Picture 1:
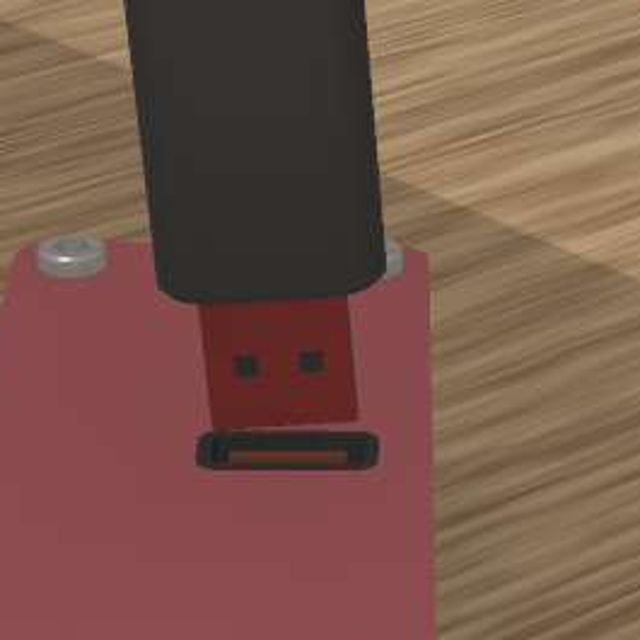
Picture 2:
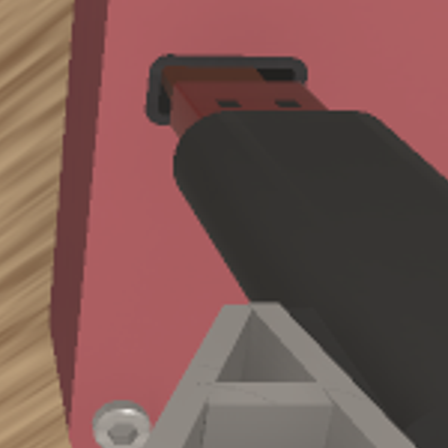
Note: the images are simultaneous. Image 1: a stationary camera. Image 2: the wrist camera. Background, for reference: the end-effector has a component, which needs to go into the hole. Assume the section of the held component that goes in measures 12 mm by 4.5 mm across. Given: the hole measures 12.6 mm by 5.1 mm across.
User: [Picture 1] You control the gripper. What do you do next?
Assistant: Swing the component's rear end 4 degrees right, pivoting on its tip. Then push it straight in.

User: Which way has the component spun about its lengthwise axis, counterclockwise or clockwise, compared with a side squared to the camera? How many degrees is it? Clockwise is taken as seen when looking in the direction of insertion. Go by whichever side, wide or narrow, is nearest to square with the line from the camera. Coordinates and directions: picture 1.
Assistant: clockwise, 4 degrees
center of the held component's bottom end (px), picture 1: (286, 415)
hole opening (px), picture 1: (287, 450)
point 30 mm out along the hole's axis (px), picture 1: (281, 105)
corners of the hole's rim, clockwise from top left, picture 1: (212, 437), (364, 437), (364, 464), (209, 463)
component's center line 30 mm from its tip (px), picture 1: (251, 67)
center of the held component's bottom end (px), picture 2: (234, 103)
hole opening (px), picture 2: (225, 91)
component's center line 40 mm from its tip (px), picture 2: (441, 344)
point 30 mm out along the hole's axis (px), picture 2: (323, 243)
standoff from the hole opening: 3.2 mm
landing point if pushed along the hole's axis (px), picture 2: (226, 91)
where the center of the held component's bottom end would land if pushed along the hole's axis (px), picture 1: (286, 450)
